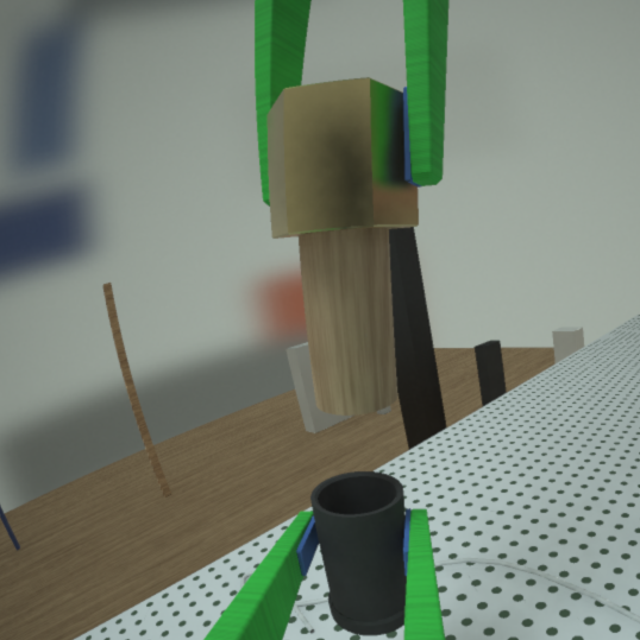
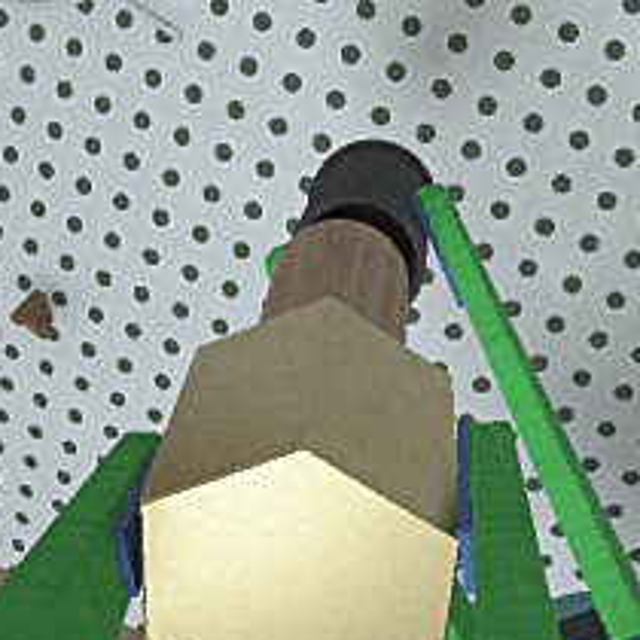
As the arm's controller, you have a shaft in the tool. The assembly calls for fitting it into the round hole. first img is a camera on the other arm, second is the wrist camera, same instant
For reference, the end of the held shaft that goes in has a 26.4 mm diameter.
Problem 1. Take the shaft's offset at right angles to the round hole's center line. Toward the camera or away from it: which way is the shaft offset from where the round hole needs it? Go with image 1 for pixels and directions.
Away

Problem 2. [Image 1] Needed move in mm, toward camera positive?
5.3 mm

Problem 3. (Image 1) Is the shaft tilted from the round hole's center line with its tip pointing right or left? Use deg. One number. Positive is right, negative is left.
1

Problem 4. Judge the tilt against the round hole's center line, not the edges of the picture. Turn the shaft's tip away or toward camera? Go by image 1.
toward

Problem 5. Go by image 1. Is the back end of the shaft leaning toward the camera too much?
Yes
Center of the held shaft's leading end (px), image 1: (356, 398)
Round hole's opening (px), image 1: (356, 491)
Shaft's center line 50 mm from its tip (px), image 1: (343, 239)
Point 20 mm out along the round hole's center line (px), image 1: (350, 436)
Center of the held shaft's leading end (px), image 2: (341, 282)
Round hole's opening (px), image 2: (356, 262)
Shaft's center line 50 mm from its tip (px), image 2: (320, 415)
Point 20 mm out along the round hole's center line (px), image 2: (348, 293)
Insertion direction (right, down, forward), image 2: [-0.06, -0.22, 0.97]
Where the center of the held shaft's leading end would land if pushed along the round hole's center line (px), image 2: (355, 236)
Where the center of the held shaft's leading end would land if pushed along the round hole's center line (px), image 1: (365, 483)
